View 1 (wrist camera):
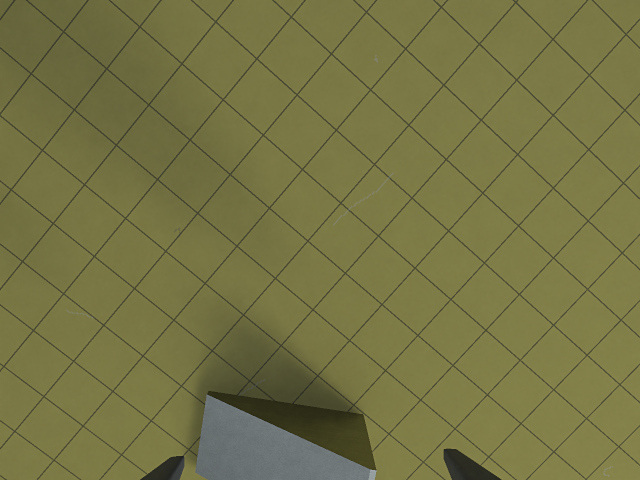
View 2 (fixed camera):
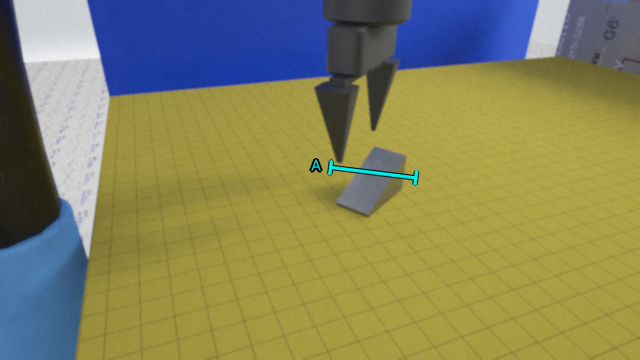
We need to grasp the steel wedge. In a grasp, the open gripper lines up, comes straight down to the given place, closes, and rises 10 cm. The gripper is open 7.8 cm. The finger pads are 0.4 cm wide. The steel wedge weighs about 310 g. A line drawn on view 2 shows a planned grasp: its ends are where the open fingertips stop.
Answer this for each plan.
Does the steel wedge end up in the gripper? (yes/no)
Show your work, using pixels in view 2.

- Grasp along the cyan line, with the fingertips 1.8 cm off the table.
Open fingertips: [330, 167] and [415, 177]
Way in: clear.
The fingers overlap it by 1.4 cm from their tips.
Width at the pads: 3.6 cm
Once gripped, the pads press on it about 20° from head-on.
Weight: about 310 g
Center of mass: [376, 181], 0.7 cm horizontally from the middle of where it's gripped
The pads can hold that.
Answer: yes
